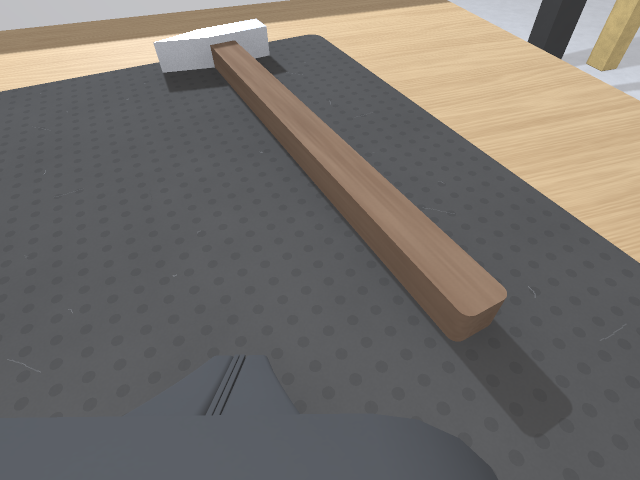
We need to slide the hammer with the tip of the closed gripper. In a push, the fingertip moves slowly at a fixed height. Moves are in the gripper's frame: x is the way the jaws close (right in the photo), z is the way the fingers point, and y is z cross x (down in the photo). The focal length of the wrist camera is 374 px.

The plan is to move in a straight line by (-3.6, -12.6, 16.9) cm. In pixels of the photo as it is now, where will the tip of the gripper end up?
(230, 62)

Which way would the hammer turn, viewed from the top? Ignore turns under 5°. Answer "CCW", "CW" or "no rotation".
CCW
